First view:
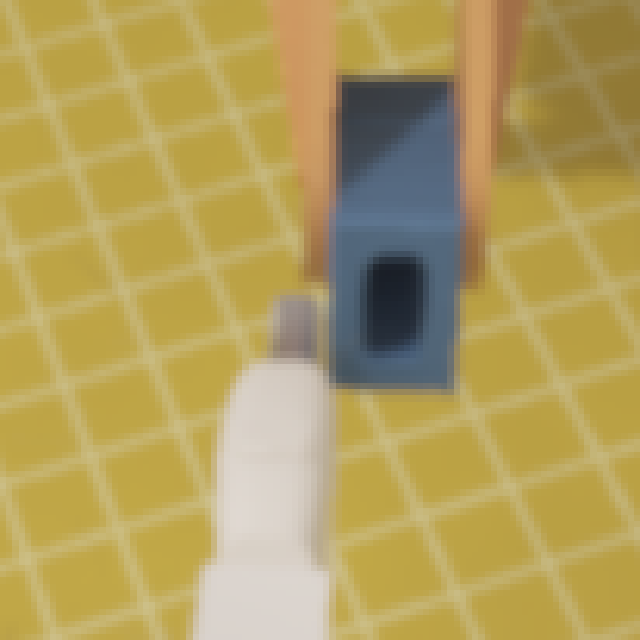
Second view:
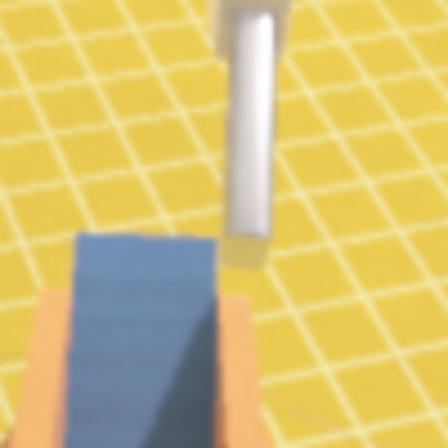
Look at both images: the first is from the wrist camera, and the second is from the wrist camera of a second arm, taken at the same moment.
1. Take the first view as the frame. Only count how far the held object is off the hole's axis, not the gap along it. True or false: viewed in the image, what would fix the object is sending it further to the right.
True
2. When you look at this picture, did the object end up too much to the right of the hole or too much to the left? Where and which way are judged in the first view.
left
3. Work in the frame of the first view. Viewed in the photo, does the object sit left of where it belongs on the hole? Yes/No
Yes
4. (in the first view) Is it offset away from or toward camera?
Away
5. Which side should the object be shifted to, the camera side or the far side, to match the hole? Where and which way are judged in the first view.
The camera side, 1.8 mm.
